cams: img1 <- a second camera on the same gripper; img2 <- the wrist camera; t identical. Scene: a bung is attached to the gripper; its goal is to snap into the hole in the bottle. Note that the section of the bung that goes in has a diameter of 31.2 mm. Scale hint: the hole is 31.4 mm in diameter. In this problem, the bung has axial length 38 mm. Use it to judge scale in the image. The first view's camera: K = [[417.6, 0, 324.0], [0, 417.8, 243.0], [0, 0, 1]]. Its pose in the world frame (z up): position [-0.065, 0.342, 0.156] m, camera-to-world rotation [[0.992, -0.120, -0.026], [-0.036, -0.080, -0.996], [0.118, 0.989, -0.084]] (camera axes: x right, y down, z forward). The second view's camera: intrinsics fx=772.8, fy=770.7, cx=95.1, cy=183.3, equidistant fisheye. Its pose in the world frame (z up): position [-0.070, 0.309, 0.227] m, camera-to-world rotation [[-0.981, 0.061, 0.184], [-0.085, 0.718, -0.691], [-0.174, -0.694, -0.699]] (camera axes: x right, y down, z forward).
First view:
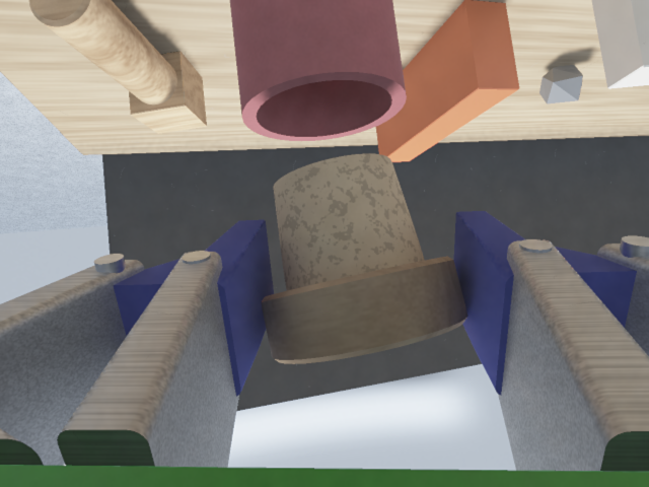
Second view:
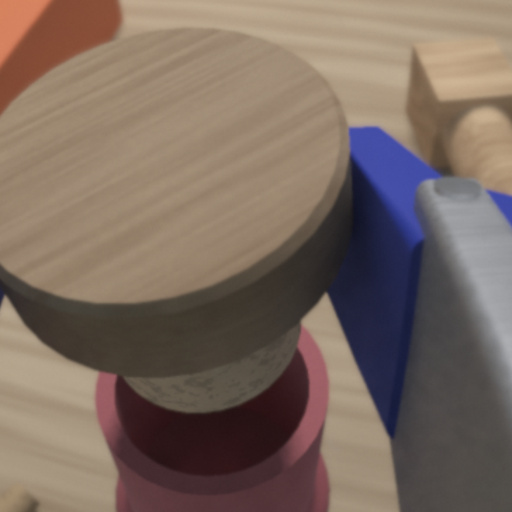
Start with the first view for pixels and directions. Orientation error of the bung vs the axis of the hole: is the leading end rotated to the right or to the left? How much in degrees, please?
6° left

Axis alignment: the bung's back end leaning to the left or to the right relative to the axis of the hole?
right

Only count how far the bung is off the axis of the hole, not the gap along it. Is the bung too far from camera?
Yes

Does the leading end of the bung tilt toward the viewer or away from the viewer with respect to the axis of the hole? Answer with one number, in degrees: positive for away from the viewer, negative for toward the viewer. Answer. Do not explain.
1

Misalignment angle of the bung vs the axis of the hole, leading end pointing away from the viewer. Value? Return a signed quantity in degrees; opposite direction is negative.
1
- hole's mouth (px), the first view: [324, 112]
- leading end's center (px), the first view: [332, 177]
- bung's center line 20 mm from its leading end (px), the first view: [351, 260]
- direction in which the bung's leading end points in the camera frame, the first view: [-0.21, -0.97, 0.11]
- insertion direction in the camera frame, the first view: [-0.12, -0.99, 0.08]
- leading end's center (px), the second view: [205, 325]
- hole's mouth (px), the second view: [211, 386]
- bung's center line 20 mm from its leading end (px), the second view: [179, 242]
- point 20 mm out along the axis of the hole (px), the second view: [203, 316]
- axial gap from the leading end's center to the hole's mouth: 14.8 mm
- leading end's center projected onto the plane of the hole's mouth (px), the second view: [210, 375]
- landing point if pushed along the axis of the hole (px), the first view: [325, 116]
